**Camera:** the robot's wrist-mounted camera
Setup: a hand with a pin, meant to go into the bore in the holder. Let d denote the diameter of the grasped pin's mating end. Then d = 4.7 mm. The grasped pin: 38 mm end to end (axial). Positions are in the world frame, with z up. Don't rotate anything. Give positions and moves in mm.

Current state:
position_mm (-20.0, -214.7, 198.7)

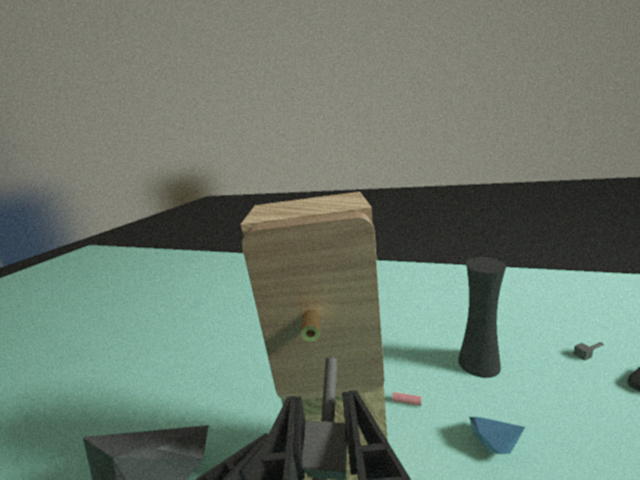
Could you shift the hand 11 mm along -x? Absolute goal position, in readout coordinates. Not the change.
(-31.0, -214.7, 198.7)
